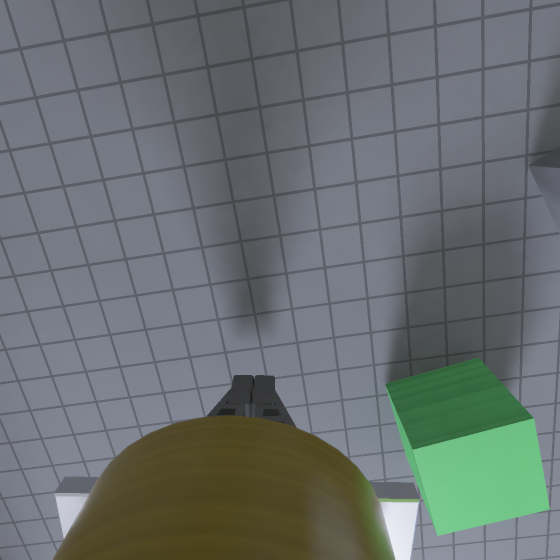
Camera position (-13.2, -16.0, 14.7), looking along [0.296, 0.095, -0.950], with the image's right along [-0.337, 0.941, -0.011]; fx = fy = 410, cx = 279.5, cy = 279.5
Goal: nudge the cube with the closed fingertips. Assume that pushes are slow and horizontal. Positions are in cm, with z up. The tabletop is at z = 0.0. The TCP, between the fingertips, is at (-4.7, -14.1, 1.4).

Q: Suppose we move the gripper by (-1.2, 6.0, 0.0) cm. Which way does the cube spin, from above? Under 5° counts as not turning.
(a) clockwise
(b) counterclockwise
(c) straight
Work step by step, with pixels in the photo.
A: The push goes from (254, 390) to (413, 412).
In the photo, it goes mostly right.
The center of mass is at (459, 440). Projected to the push's height, it's at (453, 430).
The push's line passes above the center of mass.
Pushing right, above the center of mass, turns it clockwise.
Answer: a

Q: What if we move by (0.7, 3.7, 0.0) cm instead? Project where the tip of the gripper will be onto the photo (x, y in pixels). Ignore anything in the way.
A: (338, 432)
